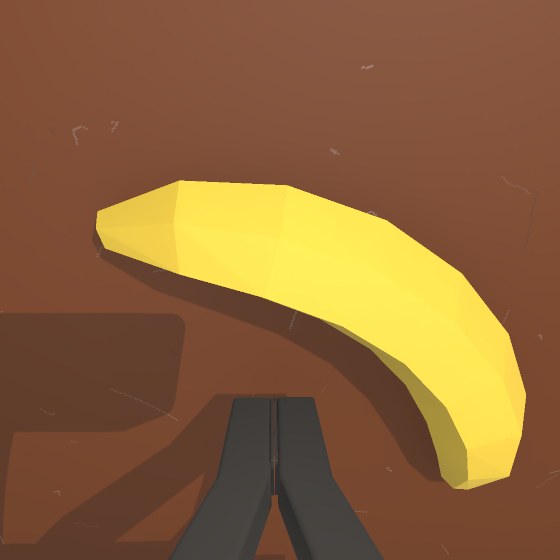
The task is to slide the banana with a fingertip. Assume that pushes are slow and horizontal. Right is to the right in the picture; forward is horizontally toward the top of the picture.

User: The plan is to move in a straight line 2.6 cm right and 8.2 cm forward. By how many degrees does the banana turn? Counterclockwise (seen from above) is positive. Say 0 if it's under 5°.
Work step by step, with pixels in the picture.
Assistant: The push goes from (273, 414) to (419, 73).
In the picture, it goes mostly up.
The center of mass is at (387, 331). Projected to the push's height, it's at (388, 336).
The push's line passes left of the center of mass.
Pushing up, left of the center of mass, turns it clockwise.
Answer: -48
